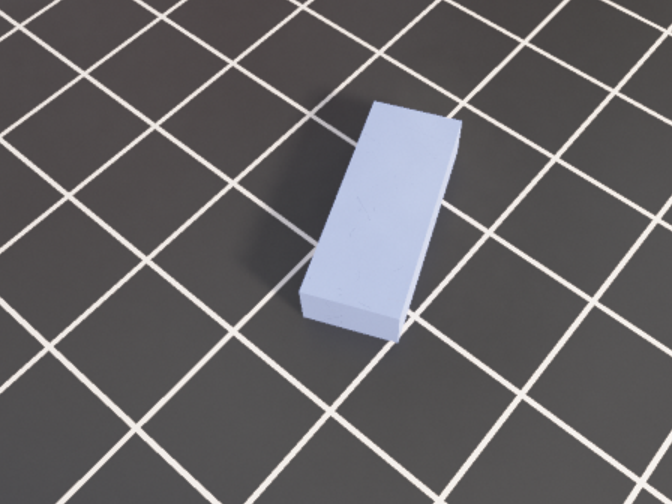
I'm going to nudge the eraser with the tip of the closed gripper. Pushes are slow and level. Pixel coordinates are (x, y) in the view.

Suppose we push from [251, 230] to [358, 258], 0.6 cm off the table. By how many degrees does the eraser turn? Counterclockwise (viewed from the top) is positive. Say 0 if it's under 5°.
22
